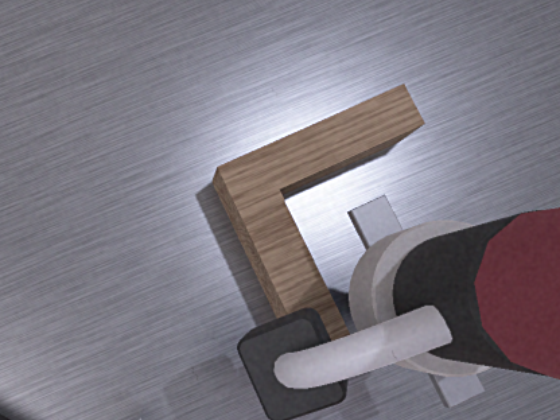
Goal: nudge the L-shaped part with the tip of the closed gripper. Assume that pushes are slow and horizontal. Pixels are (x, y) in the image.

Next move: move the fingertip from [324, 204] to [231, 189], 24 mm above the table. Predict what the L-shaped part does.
It slides along with almost no turn.
